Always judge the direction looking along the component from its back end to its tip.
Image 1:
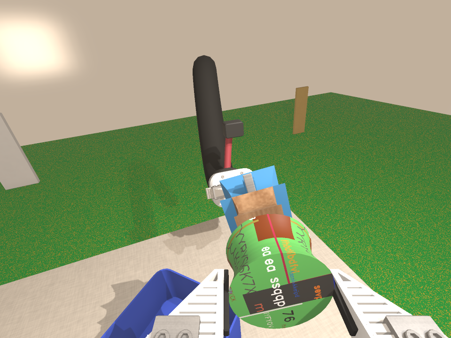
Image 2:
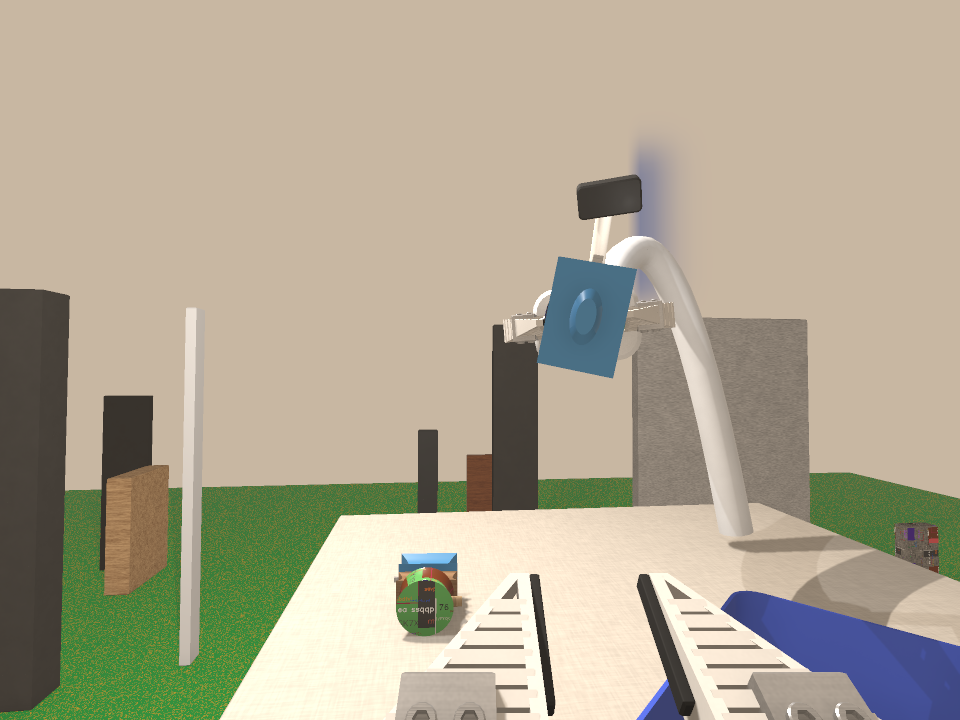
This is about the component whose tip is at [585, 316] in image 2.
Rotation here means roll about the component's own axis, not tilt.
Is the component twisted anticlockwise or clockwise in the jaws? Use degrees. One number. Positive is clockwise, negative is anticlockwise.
-16
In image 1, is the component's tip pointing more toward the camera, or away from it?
Away
